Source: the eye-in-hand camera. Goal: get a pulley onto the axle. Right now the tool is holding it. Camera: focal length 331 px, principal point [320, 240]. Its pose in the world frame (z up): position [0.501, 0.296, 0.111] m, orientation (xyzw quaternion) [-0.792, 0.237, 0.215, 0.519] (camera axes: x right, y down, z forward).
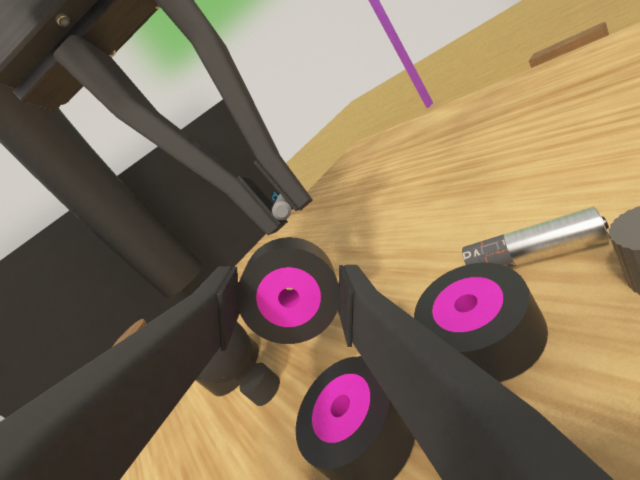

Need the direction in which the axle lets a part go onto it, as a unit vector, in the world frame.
[0.00, 0.99, -0.15]

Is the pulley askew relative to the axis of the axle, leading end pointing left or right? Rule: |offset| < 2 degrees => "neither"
neither

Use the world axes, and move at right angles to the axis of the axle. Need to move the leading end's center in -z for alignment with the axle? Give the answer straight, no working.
No

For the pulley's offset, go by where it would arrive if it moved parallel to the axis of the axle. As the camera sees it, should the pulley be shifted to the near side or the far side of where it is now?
the near side

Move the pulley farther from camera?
No

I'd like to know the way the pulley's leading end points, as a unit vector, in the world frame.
[0.00, 0.99, -0.14]

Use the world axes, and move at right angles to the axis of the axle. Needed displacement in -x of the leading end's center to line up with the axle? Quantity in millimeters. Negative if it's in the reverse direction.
-16.8

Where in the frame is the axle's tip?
[281, 211]

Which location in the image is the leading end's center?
[289, 280]

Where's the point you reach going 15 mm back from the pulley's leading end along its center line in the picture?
[289, 294]

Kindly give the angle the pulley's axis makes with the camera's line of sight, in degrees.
21 degrees

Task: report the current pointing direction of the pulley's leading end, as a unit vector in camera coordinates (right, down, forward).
[-0.07, -0.24, 0.97]

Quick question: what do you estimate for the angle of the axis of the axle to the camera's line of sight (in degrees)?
9 degrees

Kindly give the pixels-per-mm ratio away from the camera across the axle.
2.3

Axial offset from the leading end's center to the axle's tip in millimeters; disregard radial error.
Unclear when looking along the axis: about 0 to 10 mm. A look from the side would settle it.

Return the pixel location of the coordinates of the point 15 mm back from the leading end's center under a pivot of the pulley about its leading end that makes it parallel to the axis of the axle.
[289, 294]

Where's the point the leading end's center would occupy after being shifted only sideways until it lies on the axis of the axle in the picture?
[281, 211]

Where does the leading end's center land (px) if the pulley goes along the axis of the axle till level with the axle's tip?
[289, 280]
